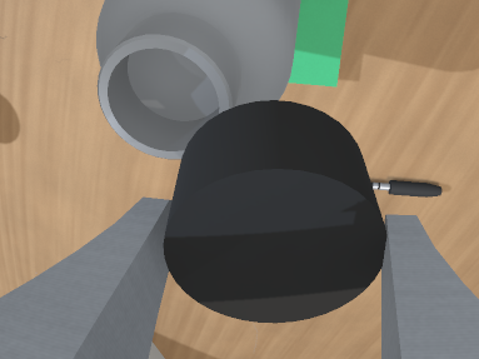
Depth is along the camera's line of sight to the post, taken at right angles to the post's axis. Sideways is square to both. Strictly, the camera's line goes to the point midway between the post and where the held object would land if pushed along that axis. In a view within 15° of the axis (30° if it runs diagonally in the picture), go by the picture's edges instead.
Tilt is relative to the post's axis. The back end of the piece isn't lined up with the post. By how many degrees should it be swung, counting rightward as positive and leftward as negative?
-5°

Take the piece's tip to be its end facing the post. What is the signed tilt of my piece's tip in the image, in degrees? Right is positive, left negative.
-5°

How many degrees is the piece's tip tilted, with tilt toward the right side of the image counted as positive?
-5°

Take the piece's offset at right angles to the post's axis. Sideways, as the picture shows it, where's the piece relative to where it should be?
Too far right

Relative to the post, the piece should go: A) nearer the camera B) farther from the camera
A

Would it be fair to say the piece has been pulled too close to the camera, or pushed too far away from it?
pushed

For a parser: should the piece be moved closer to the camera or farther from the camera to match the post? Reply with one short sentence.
It should be moved closer to the camera.

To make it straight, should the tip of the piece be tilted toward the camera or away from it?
The tip should be tilted 4° toward the camera.

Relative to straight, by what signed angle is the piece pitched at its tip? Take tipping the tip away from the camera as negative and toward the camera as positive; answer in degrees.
-4°

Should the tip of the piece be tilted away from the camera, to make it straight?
No
